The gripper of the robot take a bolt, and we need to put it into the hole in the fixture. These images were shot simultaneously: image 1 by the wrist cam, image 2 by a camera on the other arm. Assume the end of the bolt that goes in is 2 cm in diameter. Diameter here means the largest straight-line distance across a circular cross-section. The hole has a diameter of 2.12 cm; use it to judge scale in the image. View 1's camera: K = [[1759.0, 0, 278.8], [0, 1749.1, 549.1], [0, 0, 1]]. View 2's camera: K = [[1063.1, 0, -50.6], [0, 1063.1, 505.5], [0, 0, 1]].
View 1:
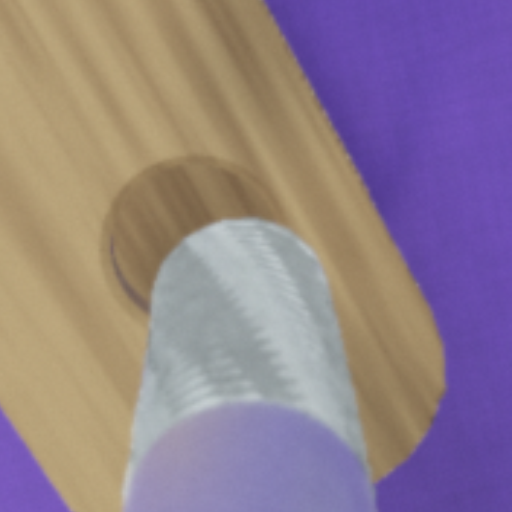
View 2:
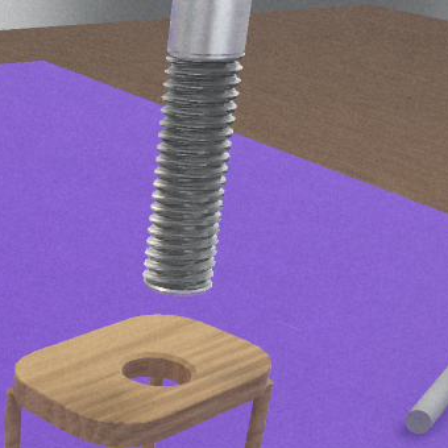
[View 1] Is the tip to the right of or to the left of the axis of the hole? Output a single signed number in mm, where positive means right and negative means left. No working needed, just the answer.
4.5

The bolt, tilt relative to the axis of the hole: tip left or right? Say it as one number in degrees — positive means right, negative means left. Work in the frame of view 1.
2

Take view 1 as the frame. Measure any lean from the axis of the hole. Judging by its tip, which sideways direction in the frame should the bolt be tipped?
Left

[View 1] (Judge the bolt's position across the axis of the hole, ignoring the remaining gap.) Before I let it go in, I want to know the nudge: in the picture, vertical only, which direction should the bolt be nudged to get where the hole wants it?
Down
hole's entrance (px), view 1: [195, 250]
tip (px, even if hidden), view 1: [242, 304]
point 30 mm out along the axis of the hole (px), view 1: [201, 316]
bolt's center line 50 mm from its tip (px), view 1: [247, 463]
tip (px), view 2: [176, 285]
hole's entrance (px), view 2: [156, 368]
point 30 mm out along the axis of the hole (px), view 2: [169, 274]
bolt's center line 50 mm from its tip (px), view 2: [199, 101]
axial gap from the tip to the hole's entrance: 28.6 mm
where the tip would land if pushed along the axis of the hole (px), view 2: [164, 375]
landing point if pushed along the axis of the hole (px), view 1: [231, 242]
